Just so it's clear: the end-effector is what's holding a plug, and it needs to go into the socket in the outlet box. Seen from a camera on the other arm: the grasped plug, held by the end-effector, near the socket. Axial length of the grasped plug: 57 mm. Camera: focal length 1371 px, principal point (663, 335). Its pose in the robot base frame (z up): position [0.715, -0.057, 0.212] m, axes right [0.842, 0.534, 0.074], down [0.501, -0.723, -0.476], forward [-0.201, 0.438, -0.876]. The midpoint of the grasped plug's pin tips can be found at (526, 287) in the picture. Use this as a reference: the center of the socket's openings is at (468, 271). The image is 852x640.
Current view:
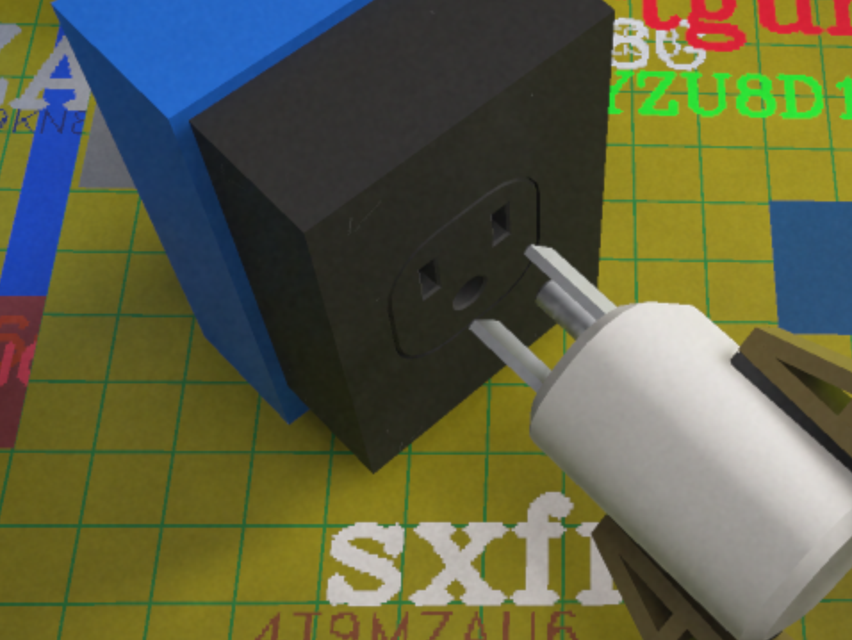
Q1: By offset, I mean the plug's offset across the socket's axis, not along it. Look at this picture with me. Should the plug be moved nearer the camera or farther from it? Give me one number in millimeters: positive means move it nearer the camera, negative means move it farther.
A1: +1.5 mm
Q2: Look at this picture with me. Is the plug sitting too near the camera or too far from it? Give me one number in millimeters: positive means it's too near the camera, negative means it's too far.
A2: -1.5 mm
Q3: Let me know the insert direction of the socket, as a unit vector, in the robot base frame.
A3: [-0.98, 0.21, 0.00]
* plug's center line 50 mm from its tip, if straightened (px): (794, 536)
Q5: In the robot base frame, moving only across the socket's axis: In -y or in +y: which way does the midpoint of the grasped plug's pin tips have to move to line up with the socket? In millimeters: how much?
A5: -y, 4.0 mm
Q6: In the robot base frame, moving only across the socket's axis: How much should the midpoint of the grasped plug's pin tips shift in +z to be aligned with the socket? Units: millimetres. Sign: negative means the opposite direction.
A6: 0.0
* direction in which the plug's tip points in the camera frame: [-0.71, -0.64, 0.29]
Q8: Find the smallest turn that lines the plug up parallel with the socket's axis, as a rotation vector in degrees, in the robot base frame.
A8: [0, 0, 0]
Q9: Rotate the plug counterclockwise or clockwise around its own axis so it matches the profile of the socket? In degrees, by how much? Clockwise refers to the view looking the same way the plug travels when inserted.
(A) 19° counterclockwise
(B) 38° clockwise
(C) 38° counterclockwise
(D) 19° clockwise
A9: B
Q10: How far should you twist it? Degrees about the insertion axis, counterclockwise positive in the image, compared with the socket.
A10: -38
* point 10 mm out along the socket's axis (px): (517, 317)
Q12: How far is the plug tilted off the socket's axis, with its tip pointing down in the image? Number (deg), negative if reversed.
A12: 0
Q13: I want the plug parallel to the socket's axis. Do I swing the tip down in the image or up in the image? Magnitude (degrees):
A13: 0°
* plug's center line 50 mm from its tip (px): (794, 536)
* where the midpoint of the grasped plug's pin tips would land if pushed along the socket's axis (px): (490, 254)
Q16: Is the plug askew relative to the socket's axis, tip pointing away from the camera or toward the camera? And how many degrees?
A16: 0°
